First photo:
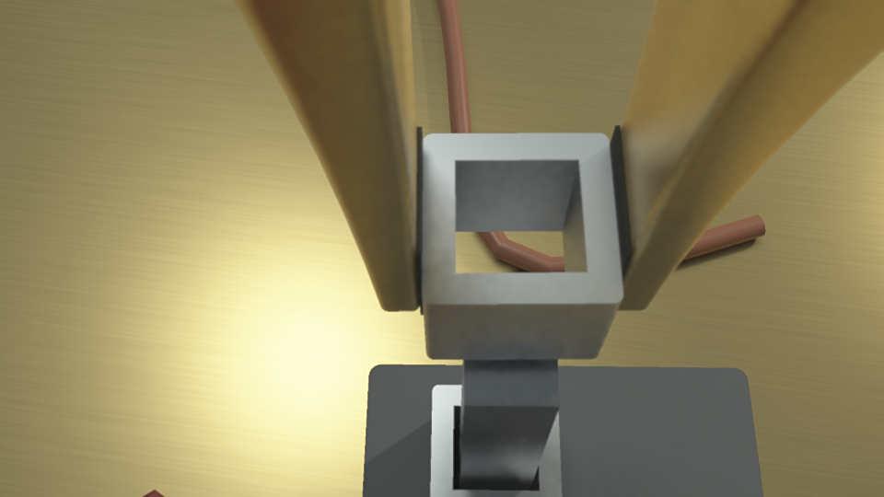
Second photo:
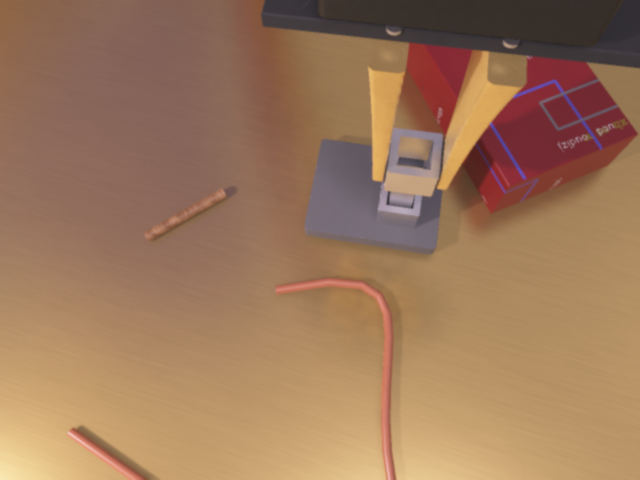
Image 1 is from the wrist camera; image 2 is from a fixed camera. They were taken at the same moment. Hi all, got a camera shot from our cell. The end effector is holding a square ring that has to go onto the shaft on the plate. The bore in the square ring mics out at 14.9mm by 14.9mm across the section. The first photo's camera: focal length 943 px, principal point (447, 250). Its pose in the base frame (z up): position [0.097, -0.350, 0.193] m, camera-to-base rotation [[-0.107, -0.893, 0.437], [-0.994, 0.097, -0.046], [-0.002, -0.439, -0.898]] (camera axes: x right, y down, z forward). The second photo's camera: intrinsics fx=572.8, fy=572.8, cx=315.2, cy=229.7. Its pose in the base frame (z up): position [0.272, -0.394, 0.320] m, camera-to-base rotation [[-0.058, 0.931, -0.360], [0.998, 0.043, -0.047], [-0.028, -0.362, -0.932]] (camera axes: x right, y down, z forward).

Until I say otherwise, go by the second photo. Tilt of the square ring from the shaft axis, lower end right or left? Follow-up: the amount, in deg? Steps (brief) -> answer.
Lower end at (409, 172)
10 mm back along its center line: (412, 162)
If it were straight, that would be at (412, 162)
The difference has a component of 0.0 px right
At about 2.22 px/mm, that's 0.0 / 2.22 = 0.0 mm
Its tail end leans asin(0.0 / 10) = 0° that way
Answer: 0°
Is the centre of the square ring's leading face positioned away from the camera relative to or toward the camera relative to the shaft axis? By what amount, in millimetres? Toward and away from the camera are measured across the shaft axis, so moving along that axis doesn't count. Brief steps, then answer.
The second photo: lower end at (409, 172), shaft at (411, 155)
The first photo: lower end at (509, 280), shaft at (510, 360)
Let g be the gap along the axis, d the offset away from the second photo's camera, and s the offset to the right in the second photo
s ≈ 1.3 mm
In the second photo it looks -8.0 mm out along the axis: 0.49 g + 0.87 d = -8.0
In the first photo it looks 10.5 mm out along the axis: 0.34 g - 0.94 d - 0.06 s = 10.5
Solving: g = 2.2 mm, d = -10.4 mm
Answer: 10.4 mm toward
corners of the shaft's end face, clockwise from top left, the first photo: (464, 316), (556, 317), (559, 406), (463, 405)
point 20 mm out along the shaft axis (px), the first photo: (521, 301)
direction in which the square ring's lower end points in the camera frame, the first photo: [0.00, 0.44, 0.90]
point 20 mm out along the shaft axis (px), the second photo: (417, 133)
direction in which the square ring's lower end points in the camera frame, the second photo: [0.03, 0.36, 0.93]
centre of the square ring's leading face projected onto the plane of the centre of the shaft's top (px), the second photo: (409, 174)
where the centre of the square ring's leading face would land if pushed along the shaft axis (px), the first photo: (509, 287)
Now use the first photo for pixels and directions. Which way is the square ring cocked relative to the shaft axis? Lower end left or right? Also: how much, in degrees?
0°
